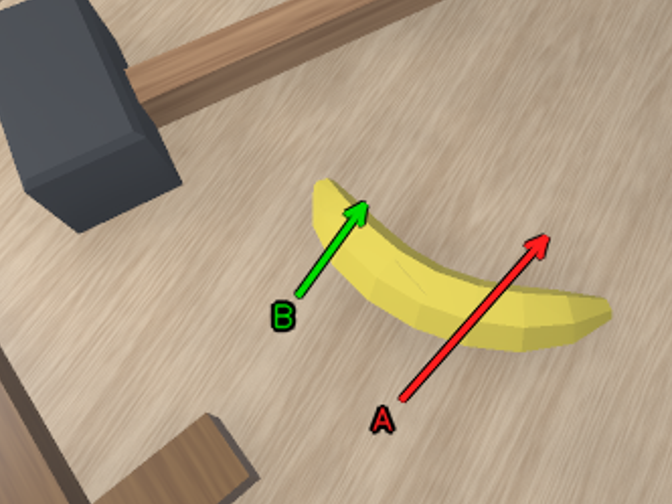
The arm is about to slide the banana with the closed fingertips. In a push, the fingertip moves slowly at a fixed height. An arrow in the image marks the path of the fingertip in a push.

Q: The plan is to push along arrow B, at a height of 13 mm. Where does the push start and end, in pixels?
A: From (298, 294) to (363, 205)

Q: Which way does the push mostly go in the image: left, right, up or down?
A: up

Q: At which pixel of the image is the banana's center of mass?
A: (436, 282)

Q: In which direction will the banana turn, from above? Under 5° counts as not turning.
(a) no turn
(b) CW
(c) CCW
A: b
